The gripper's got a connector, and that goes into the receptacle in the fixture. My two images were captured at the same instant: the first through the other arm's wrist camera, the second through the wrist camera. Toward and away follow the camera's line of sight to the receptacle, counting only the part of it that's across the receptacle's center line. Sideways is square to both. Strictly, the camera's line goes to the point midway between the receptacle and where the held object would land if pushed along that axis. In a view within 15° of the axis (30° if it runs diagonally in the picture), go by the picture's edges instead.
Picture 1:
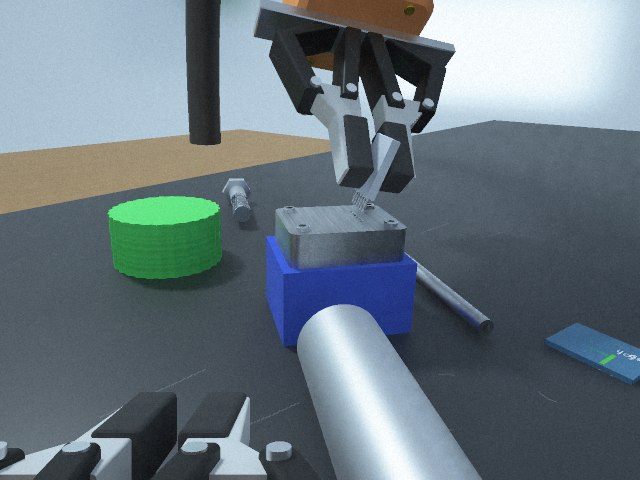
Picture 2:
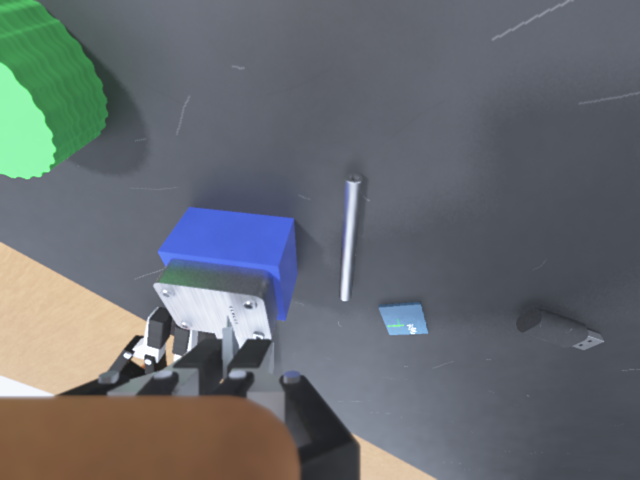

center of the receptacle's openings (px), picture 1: [356, 216]
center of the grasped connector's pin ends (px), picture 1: [357, 207]
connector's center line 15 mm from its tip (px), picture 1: [372, 172]
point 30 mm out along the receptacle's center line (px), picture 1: [360, 141]
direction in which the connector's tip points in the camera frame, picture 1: [-0.39, 0.89, 0.24]
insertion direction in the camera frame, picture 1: [-0.03, 0.94, 0.33]
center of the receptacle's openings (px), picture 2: [233, 315]
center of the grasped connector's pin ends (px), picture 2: [230, 323]
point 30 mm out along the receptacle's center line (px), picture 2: [204, 388]
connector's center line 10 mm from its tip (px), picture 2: [231, 346]
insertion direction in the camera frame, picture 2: [0.15, -0.70, 0.70]
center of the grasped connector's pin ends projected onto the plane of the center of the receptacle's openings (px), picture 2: [233, 315]
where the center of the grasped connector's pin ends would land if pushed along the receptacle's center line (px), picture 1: [356, 216]
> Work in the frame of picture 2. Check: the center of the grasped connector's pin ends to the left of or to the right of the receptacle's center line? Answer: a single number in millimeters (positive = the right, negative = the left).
0.0
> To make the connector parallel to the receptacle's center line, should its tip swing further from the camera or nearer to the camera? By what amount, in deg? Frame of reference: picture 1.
6° further
